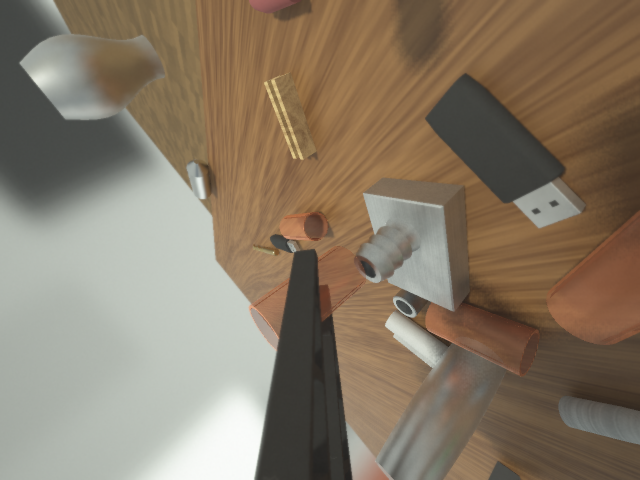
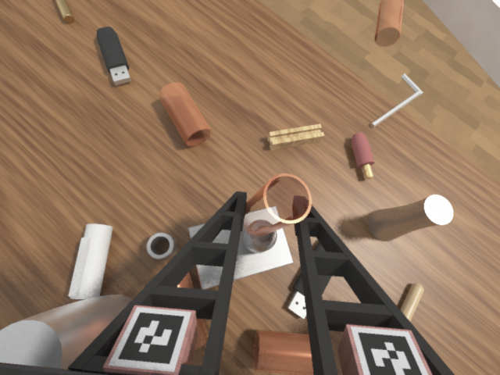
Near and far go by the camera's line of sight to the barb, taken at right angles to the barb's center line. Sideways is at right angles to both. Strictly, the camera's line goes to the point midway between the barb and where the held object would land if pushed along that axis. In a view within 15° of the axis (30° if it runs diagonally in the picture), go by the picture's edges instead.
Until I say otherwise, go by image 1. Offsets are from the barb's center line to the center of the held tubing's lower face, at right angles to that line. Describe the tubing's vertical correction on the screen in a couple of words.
Move it down
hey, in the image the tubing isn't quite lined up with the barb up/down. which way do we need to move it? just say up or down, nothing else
down
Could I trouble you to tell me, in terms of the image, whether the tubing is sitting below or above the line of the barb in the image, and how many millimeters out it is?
Above, 6.2 mm
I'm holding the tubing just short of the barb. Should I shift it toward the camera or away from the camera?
I should shift it toward the camera.
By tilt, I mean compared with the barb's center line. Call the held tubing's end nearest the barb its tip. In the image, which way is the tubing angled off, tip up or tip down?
Tip down
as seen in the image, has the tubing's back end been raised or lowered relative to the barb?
it's been raised.
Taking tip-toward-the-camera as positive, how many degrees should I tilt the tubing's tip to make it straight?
8 degrees
